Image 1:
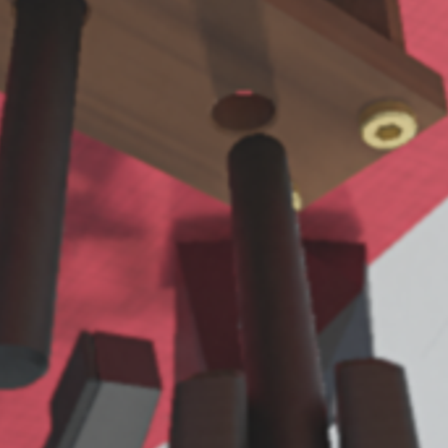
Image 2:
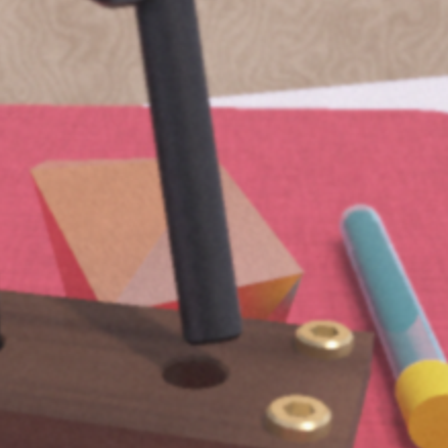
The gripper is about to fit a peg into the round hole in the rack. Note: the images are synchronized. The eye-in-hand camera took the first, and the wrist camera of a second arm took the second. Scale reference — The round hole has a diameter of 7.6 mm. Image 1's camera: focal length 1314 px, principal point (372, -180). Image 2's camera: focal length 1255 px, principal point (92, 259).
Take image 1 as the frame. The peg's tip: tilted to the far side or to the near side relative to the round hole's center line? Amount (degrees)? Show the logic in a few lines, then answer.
If it were straight, the peg would be seen about 54° from end-on
It's seen about 32° from end-on
Its tail end leans 54 - 32 = 22° to the near side, so its tip points to the far side
Answer: 22° to the far side

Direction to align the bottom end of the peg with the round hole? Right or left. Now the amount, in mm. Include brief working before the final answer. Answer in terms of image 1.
Tip at (256, 156), round hole at (243, 115)
Gap along the axis ≈ 4.6 mm
Pushed straight in, it lands at (255, 124)
Its miss has a component of 12.0 px right
Scale that way ≈ 8.42 px/mm
Offset = 12.0 / 8.42 = 1.4 mm
Answer: 1.4 mm left

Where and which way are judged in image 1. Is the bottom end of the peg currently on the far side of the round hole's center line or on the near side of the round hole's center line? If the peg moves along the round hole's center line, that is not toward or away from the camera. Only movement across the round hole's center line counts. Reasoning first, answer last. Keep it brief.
Image 1: tip at (256, 156), round hole at (243, 115)
Image 2: tip at (213, 341), round hole at (194, 371)
Let g be the gap along the axis, d the offset away from image 1's camera, and s the offset to the right in image 1
s ≈ 1.4 mm
In image 1 it looks 4.8 mm out along the axis: 0.79 g + 0.61 d = 4.8
In image 2 it looks 3.6 mm out along the axis: 0.88 g - 0.4 d + 0.25 s = 3.6
Solving: g = 4.6 mm, d = 1.9 mm
Answer: Far side
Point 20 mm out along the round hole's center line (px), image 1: (247, 265)
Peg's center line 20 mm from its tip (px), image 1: (268, 262)
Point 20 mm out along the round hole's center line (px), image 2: (196, 213)
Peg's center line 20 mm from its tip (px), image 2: (189, 170)
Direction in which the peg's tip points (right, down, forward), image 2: [0.15, 0.99, 0.04]
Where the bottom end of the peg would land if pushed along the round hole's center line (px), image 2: (213, 376)

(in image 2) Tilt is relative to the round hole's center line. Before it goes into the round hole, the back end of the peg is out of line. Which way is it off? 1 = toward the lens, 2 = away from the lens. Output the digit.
2

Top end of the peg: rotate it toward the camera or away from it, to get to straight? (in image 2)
Toward
